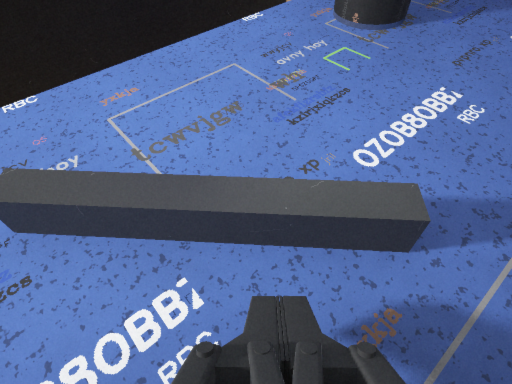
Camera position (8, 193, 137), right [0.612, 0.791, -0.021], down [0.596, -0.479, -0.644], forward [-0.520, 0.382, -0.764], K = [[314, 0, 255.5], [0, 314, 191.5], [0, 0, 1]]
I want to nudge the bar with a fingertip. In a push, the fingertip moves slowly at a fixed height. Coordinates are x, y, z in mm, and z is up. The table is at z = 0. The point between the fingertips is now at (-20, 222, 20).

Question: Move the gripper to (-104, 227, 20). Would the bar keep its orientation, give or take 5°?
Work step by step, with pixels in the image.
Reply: The push goes from (278, 314) to (179, 176).
In the image, it goes mostly up.
The center of mass is at (203, 209). Projected to the push's height, it's at (201, 201).
The push's line passes through the center of mass.
Pushing up, through the center of mass, slides it with almost no turn.
Answer: Yes

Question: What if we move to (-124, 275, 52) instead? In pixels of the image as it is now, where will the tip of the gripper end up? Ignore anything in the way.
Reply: (229, 71)
